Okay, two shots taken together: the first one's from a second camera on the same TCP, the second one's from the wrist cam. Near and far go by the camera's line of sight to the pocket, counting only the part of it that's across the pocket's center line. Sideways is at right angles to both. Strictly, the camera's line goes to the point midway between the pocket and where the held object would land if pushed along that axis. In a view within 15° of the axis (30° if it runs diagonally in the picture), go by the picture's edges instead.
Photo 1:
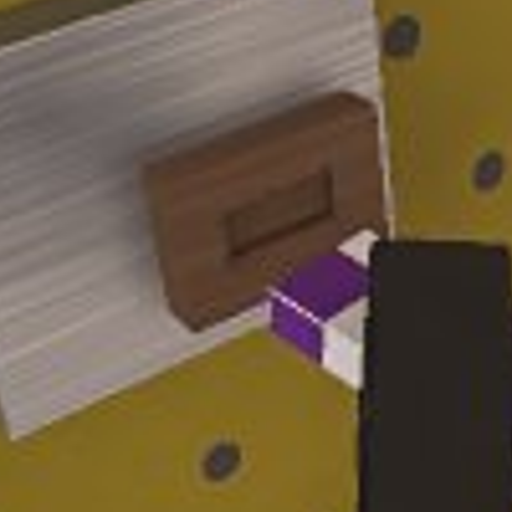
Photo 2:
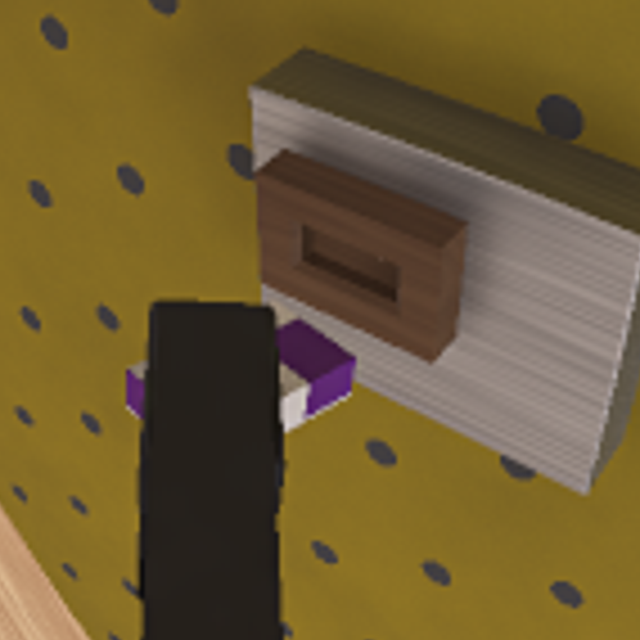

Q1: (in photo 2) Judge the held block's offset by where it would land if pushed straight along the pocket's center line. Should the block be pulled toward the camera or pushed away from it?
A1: pushed
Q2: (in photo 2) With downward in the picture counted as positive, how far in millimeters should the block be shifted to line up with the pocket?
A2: -5 mm
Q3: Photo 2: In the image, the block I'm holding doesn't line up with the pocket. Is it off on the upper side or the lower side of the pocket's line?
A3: lower
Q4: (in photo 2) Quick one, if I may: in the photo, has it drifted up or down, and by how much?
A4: Down, 5 mm
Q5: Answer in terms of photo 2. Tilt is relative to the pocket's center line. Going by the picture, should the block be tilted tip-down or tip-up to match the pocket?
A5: tip-up
